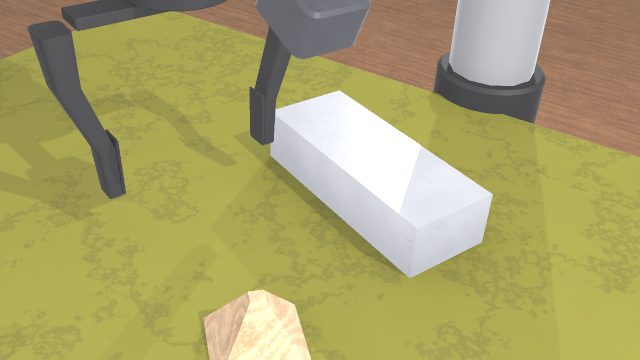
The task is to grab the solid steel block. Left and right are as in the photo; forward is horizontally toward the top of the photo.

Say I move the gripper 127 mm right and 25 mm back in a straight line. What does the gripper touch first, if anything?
The solid steel block
